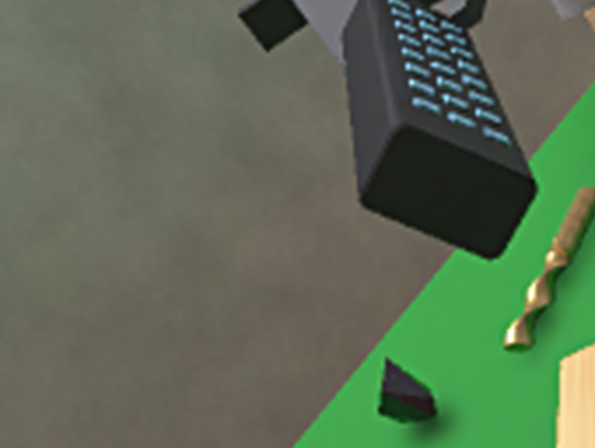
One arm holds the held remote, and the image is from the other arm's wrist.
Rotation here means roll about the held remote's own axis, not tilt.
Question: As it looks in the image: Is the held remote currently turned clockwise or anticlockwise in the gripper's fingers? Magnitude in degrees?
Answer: 29.7° anticlockwise

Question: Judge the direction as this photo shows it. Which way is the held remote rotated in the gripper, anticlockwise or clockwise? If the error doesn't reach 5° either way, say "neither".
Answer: Anticlockwise
